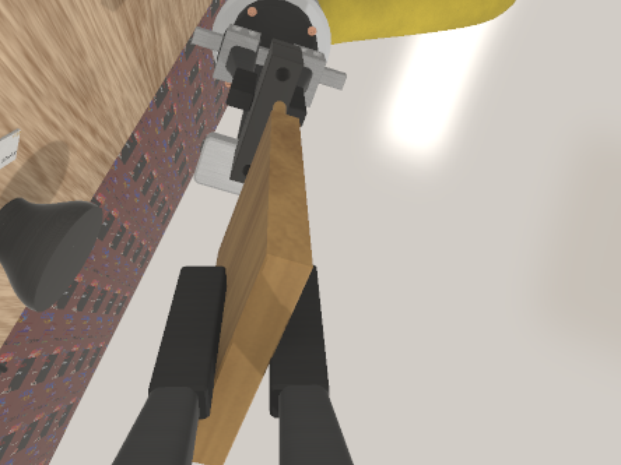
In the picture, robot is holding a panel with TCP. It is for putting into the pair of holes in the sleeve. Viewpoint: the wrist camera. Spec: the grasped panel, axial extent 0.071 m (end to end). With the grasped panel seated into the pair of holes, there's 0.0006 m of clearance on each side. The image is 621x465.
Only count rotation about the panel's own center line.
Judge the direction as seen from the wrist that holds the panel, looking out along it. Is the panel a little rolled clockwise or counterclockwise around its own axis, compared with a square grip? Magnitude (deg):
20° clockwise
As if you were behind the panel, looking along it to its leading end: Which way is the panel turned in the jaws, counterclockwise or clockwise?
Clockwise
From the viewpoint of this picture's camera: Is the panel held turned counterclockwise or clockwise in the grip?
Clockwise
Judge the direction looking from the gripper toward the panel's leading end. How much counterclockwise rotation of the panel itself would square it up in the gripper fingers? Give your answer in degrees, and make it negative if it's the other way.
20
